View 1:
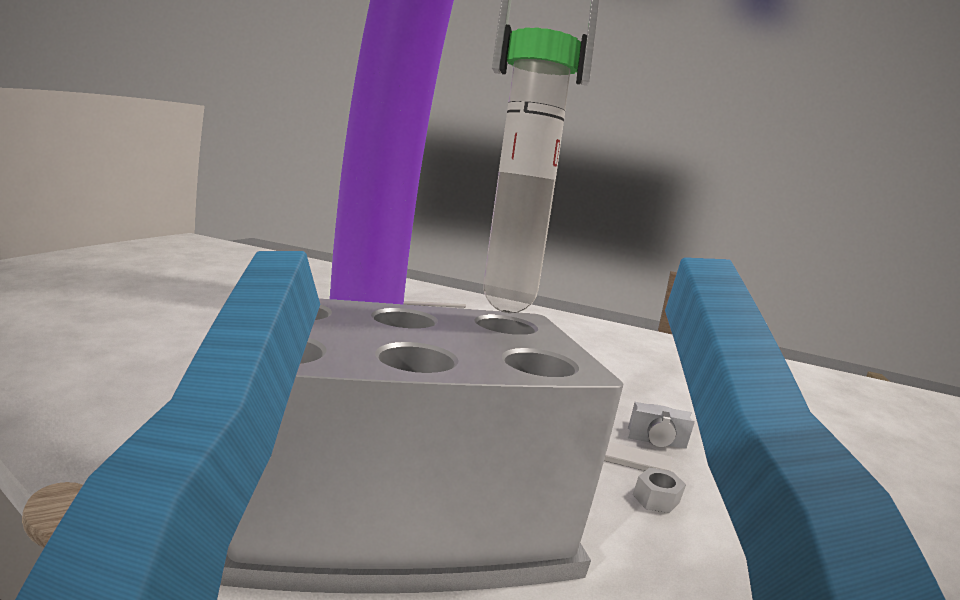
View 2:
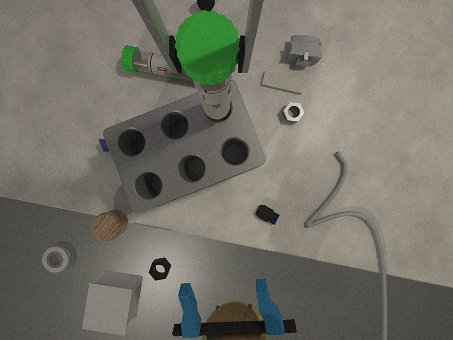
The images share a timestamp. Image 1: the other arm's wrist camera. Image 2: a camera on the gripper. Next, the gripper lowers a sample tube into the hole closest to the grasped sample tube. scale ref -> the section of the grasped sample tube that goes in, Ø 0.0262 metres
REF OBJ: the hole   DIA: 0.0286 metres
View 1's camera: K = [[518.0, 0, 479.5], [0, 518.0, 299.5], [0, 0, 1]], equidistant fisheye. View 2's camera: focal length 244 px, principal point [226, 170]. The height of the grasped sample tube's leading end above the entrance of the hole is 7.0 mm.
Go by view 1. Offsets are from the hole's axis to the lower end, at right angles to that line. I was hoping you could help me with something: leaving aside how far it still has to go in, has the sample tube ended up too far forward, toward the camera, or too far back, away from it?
forward

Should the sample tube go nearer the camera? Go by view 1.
No

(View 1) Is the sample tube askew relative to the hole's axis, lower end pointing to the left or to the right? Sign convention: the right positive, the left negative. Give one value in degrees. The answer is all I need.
0
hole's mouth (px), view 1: [506, 324]
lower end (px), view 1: [507, 311]
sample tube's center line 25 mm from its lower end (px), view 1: [514, 260]
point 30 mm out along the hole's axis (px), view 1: [515, 263]
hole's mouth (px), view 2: [217, 107]
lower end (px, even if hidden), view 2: [217, 109]
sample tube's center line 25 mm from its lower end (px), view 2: [216, 102]
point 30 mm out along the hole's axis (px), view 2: [216, 99]
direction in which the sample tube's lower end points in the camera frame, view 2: [0.00, 0.00, 1.00]
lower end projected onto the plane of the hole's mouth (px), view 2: [217, 110]
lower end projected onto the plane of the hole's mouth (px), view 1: [504, 325]
